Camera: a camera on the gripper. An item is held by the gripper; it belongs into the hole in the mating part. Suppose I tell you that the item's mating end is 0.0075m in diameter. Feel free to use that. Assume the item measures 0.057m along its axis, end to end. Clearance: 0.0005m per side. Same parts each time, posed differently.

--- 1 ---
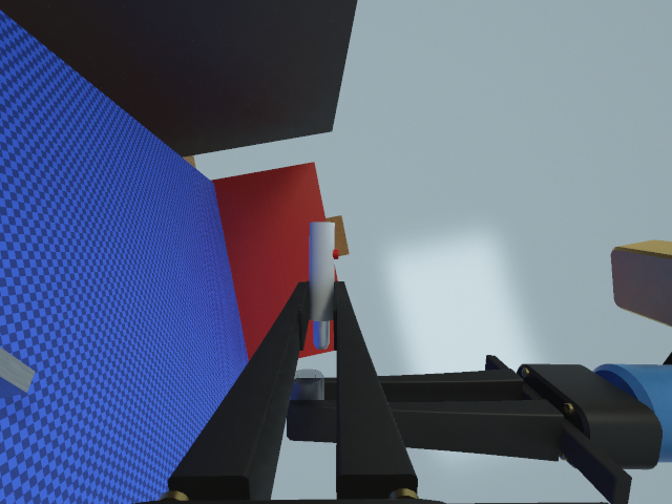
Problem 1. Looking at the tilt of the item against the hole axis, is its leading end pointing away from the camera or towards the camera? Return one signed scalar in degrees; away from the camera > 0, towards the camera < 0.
-6.9
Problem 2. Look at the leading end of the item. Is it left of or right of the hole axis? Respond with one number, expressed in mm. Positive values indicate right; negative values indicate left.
+7.0
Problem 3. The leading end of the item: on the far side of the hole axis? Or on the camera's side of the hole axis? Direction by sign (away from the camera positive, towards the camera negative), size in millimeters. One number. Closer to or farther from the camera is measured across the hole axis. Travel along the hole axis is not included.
+2.3
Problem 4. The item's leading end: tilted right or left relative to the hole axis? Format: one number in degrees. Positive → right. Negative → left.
-1.1
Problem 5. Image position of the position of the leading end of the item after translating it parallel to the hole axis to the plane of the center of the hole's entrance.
(321, 373)
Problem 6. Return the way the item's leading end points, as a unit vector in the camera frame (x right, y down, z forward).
[0.00, 1.00, 0.02]

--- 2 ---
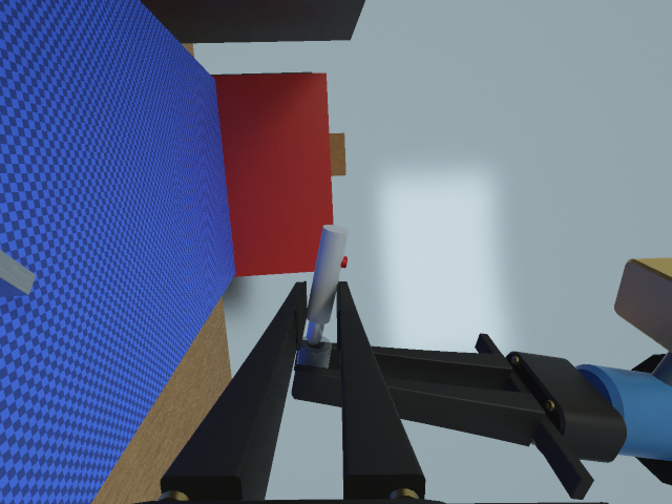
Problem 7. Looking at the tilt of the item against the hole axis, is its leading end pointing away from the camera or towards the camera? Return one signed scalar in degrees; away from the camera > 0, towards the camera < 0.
-0.8
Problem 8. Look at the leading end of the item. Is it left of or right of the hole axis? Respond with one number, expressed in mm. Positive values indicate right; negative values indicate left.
-1.4
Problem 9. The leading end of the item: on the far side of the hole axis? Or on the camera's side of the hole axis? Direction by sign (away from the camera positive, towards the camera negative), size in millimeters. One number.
+0.4
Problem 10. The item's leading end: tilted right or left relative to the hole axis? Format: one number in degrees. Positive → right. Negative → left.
-2.9
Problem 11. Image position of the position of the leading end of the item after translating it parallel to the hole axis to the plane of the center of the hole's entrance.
(312, 342)
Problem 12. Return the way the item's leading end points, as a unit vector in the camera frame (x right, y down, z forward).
[-0.19, 0.92, 0.33]

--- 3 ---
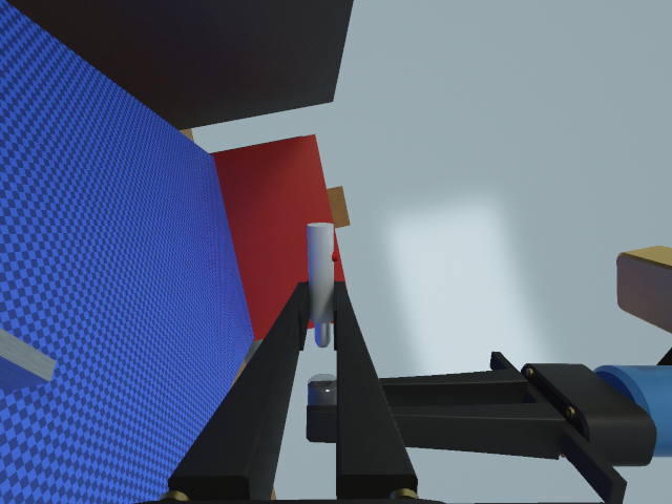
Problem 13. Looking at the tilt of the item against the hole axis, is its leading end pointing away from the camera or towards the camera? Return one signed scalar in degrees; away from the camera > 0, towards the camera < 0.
0.0
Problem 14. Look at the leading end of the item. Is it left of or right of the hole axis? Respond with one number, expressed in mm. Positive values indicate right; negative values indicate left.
+0.1
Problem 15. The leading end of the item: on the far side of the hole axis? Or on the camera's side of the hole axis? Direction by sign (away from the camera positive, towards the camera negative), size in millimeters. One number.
-0.1
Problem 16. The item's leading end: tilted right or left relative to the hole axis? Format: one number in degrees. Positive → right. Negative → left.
0.0
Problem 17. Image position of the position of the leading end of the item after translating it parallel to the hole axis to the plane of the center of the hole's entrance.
(323, 381)
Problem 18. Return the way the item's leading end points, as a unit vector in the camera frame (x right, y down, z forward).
[0.01, 0.98, 0.22]

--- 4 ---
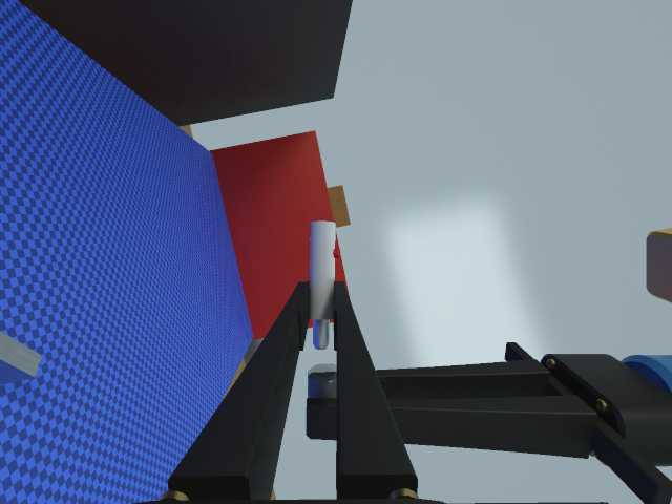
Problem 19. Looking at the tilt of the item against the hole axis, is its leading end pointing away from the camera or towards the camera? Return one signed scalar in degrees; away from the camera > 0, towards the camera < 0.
-17.5
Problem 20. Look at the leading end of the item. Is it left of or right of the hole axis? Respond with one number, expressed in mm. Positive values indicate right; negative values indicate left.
-1.7
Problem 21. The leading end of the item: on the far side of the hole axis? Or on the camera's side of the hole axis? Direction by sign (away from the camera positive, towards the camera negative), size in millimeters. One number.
+8.4
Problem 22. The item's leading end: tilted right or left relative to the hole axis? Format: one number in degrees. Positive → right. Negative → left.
-2.4
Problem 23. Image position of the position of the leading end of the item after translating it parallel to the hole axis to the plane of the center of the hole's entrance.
(321, 362)
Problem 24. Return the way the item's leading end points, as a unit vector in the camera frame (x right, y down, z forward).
[-0.01, 1.00, -0.09]

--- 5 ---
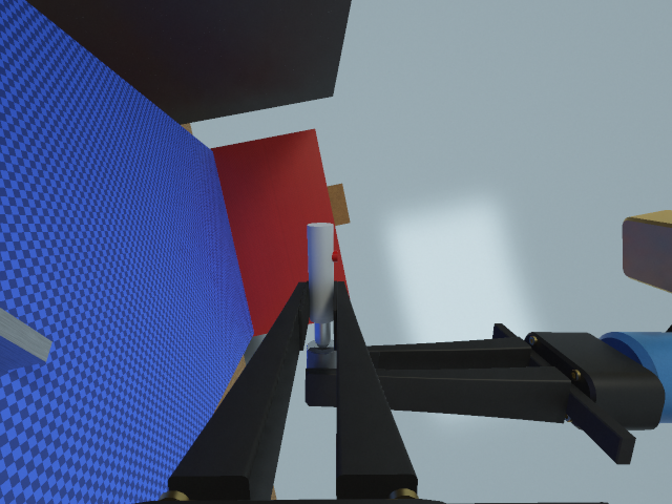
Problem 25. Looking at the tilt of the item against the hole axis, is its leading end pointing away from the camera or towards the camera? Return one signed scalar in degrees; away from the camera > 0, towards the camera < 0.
0.0
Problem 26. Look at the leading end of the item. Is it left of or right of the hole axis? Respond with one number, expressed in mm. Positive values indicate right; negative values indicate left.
0.0
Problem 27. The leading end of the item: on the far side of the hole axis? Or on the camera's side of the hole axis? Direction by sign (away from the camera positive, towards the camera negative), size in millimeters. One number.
0.0
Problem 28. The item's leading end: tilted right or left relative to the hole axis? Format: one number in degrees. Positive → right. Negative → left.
0.0
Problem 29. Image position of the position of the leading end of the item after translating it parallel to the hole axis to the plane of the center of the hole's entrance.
(322, 345)
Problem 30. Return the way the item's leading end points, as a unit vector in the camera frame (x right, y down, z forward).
[0.01, 0.98, 0.22]

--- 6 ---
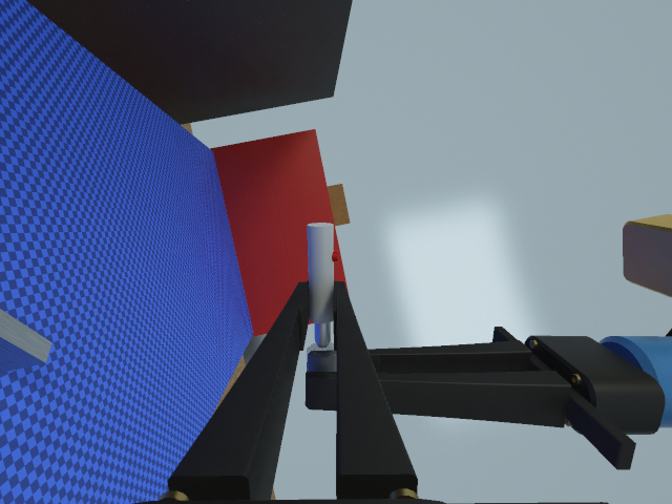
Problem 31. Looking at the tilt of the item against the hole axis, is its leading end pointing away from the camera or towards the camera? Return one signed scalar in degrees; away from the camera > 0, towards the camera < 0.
0.0
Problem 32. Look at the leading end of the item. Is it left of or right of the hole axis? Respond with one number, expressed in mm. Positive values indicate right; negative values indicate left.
-0.1
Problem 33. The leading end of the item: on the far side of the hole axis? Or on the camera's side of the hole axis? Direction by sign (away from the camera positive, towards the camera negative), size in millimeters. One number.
+0.4
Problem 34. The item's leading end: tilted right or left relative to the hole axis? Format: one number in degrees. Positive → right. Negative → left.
+0.2
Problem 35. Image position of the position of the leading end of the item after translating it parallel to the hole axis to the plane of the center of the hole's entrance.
(322, 348)
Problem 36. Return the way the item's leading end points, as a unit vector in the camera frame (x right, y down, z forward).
[0.01, 0.98, 0.22]

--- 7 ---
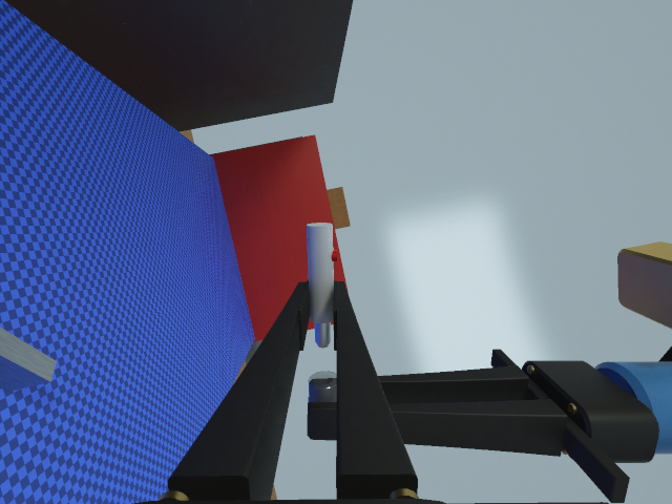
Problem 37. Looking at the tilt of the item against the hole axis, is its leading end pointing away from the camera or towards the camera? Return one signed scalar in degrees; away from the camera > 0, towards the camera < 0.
-0.2
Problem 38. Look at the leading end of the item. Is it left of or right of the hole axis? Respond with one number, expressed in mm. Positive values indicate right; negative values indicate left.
-0.1
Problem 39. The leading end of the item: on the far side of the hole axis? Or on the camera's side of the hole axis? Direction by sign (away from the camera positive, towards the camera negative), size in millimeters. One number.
-0.2
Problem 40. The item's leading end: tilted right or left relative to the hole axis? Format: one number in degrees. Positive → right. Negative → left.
+0.3
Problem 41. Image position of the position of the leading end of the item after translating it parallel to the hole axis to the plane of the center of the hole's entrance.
(324, 379)
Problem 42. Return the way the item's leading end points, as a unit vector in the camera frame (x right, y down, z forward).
[0.02, 0.98, 0.21]
